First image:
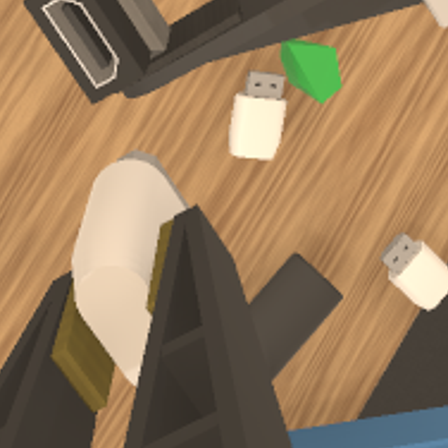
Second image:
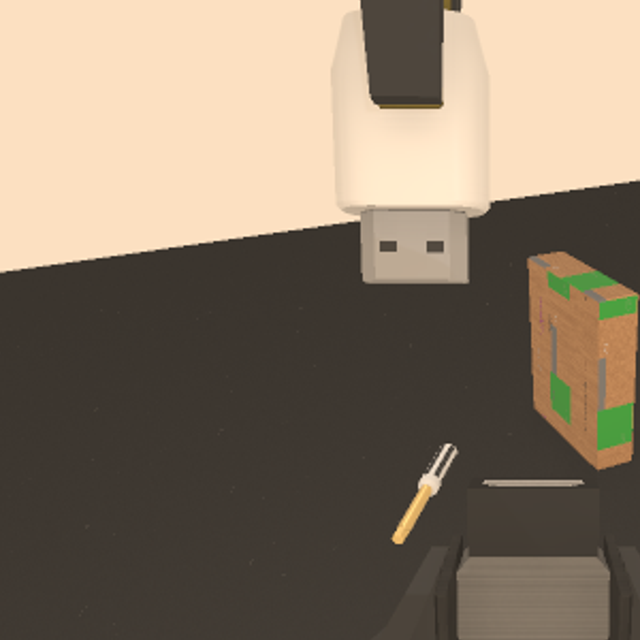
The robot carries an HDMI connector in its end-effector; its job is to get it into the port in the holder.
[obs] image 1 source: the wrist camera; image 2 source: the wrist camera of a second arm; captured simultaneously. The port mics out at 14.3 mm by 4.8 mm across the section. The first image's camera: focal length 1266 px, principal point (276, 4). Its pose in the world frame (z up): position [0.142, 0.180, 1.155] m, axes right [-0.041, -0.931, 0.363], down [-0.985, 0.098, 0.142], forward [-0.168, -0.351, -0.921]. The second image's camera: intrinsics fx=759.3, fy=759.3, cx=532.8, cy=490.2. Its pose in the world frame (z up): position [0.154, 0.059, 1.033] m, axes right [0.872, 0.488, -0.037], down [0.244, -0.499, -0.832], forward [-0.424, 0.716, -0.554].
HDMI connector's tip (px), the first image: (161, 192)
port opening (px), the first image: (84, 39)
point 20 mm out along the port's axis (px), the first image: (63, 92)
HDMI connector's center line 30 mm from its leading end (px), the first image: (137, 321)
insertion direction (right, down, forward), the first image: [0.00, -0.33, 0.94]
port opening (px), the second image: (533, 483)
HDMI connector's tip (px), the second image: (415, 282)
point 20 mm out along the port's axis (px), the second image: (533, 346)
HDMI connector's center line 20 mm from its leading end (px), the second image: (411, 122)
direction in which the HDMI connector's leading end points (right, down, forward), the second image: [0.00, 0.98, 0.18]
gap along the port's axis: 28 mm
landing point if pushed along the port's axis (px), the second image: (420, 490)
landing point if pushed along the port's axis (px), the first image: (176, 104)
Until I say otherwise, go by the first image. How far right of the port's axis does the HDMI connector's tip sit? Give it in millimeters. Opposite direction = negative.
16
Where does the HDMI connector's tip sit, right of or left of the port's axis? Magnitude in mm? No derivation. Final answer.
right, 16 mm
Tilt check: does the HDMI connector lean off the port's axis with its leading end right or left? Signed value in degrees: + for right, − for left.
0
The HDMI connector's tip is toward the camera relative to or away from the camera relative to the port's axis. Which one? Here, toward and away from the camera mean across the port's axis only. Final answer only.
away
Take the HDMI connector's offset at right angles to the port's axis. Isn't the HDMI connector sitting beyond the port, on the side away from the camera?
Yes
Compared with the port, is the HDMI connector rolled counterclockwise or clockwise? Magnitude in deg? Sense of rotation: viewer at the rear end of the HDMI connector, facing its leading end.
0°
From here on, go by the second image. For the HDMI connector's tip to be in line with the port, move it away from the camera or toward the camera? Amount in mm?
away, 5 mm
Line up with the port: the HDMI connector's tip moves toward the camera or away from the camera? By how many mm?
away, 5 mm
